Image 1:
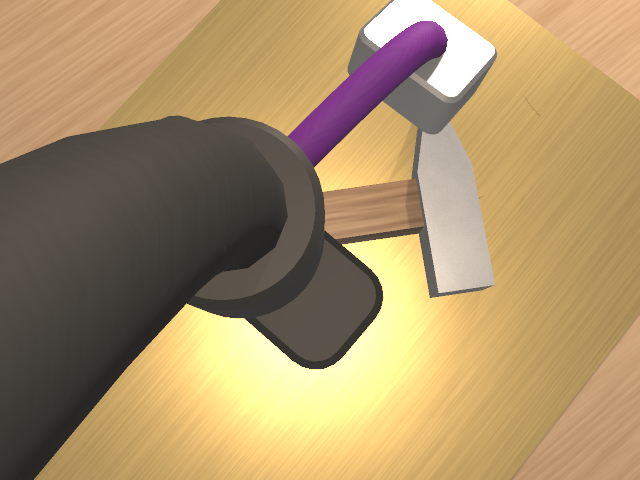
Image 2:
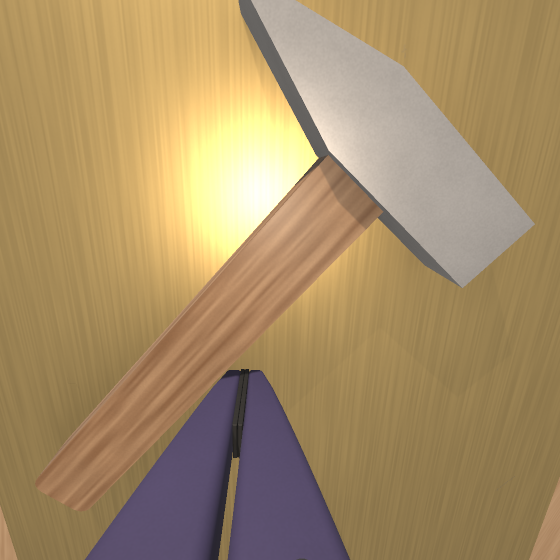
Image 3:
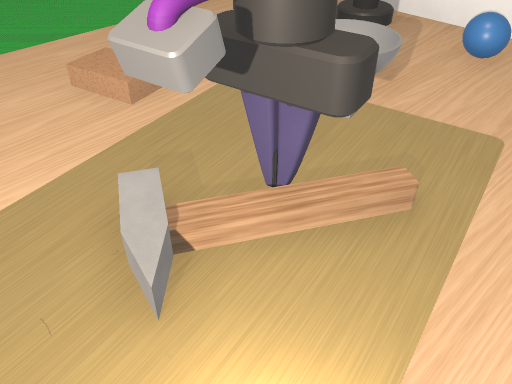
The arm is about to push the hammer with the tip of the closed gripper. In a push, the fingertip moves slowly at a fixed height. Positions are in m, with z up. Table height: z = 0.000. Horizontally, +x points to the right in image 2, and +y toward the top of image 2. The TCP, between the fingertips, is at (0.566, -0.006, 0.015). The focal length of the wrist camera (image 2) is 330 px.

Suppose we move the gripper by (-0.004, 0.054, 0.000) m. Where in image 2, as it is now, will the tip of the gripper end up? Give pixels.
(229, 265)

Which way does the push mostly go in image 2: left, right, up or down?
up

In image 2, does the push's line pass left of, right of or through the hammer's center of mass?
Left of it

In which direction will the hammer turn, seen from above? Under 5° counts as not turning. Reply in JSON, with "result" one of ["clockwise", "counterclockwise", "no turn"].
{"result": "clockwise"}
